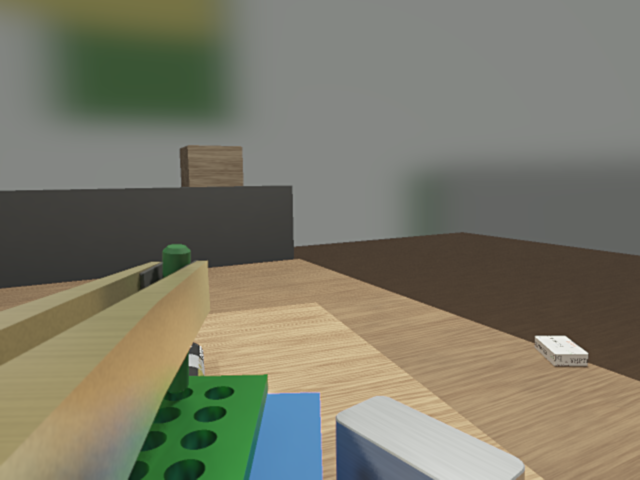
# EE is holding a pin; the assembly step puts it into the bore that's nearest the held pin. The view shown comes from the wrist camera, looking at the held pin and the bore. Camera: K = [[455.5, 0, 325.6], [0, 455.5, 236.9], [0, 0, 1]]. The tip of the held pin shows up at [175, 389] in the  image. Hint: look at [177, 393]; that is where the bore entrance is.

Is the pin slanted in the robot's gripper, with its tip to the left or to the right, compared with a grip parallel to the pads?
left
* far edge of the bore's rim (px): [177, 387]
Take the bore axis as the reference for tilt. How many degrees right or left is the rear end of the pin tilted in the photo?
3° right.
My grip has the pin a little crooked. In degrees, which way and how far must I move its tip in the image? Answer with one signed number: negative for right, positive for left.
-3°
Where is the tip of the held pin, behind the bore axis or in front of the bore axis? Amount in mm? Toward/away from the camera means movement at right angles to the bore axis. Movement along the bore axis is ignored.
1.1 mm in front
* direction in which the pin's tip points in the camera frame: [-0.07, 0.97, 0.21]
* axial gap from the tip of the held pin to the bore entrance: 2.3 mm
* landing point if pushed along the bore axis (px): [176, 395]
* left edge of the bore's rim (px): [162, 396]
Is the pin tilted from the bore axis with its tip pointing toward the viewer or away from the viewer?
away
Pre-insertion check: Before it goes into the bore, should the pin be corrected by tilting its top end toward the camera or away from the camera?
Its top end should be tilted 6° away from the camera.
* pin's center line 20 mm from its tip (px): [176, 332]
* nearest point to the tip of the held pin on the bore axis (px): [177, 387]
